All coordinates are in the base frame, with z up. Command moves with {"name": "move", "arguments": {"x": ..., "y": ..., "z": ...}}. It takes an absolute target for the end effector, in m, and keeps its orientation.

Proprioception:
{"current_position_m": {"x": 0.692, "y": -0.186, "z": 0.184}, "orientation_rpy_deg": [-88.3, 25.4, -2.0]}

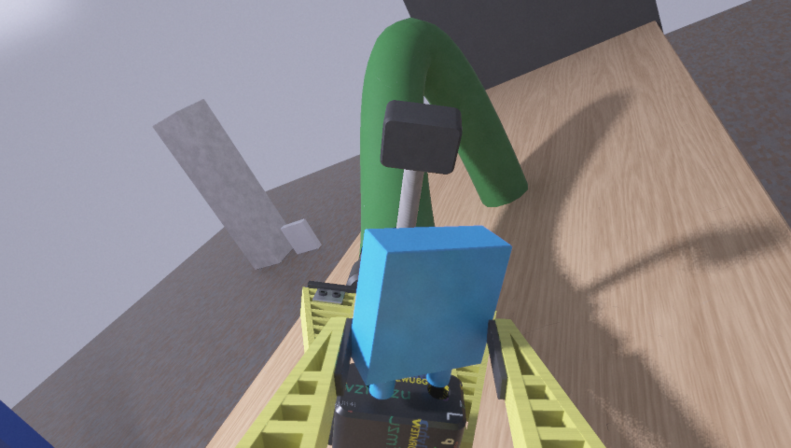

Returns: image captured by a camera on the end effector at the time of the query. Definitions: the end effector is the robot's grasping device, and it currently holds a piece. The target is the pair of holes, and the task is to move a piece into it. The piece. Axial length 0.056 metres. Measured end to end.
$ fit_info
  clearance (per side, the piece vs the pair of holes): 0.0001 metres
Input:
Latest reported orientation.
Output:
[-88.3, 25.4, -2.0]
